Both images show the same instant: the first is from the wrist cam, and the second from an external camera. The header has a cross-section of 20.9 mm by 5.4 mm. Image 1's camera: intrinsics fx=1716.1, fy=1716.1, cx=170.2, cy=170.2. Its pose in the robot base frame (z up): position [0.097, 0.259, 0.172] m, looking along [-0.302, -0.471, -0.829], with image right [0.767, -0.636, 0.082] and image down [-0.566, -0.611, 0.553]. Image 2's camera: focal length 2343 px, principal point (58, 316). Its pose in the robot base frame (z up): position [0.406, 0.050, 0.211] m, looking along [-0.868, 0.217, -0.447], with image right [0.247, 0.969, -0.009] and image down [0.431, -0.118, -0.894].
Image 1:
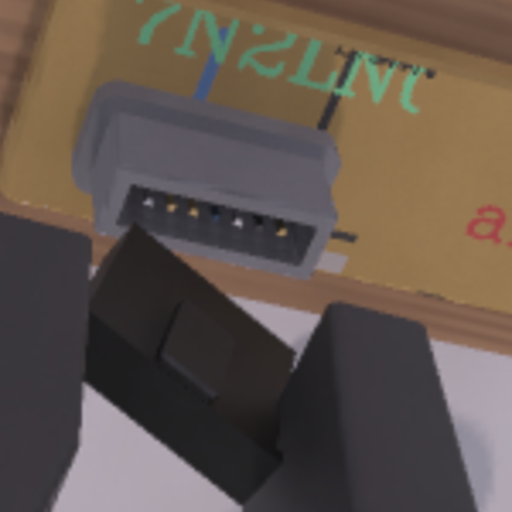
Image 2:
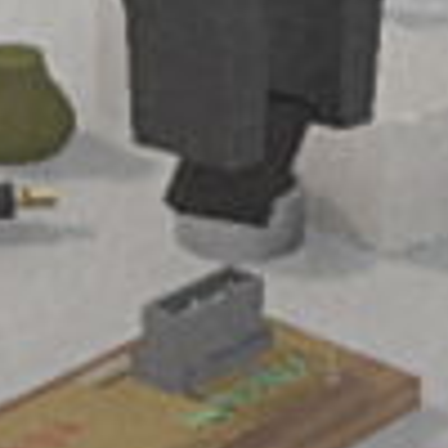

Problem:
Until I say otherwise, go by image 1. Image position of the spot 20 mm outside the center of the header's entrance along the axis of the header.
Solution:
(239, 347)
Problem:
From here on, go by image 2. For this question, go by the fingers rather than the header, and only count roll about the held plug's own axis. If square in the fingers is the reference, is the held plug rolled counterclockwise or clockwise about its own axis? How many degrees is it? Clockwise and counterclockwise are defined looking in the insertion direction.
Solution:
clockwise, 20.0°
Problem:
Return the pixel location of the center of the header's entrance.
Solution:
(203, 290)
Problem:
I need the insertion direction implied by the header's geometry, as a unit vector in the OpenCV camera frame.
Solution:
[0.01, 0.89, 0.45]
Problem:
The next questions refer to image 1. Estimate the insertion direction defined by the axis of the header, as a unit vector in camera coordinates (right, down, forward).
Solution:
[-0.08, -0.55, 0.83]
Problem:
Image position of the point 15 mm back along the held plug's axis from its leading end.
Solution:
(177, 363)
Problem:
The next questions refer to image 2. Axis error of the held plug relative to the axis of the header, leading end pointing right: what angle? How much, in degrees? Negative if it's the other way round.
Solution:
-20.5
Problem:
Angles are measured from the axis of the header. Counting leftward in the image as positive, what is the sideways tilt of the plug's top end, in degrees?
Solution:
-20.5°
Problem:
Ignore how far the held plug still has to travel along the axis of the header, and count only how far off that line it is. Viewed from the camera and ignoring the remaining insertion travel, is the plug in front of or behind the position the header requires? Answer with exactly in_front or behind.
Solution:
behind
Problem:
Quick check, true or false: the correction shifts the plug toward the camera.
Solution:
True
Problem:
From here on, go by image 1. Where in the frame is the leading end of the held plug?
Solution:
(200, 303)
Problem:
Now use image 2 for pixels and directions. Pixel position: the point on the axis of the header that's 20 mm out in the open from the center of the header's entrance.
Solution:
(205, 189)
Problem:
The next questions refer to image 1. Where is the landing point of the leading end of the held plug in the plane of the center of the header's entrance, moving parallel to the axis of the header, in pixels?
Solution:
(187, 223)
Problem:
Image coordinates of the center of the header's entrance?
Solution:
(217, 226)
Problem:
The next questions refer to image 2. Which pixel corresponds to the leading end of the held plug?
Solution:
(214, 216)
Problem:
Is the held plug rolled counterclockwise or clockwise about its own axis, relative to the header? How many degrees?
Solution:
clockwise, 19.0°
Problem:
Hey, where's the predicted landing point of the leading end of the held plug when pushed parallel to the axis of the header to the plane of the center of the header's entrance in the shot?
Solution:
(212, 284)
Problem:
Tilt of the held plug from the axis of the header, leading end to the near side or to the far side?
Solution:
near side
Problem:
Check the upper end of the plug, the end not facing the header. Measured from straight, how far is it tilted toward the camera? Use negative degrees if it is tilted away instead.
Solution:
-6.6°
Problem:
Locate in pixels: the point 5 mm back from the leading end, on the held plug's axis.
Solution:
(224, 191)
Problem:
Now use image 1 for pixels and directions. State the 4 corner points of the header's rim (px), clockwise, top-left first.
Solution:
(131, 183), (318, 227), (300, 266), (115, 225)
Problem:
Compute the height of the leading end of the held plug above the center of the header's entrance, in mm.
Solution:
13.6 mm
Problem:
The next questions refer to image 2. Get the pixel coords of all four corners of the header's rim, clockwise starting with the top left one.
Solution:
(153, 305), (229, 268), (251, 277), (176, 314)
